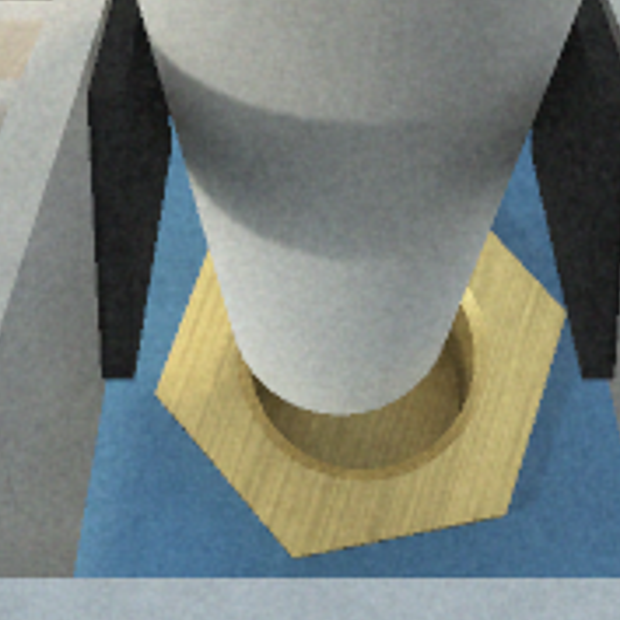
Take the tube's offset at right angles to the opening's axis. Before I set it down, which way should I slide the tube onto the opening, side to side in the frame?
Right
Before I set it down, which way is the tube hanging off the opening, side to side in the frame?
Left
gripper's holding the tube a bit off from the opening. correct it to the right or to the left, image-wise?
to the right
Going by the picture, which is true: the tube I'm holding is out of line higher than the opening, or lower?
higher
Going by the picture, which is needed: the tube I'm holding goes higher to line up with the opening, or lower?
lower
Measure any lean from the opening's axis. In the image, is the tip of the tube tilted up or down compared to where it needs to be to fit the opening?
up
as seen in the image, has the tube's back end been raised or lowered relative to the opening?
it's been lowered.
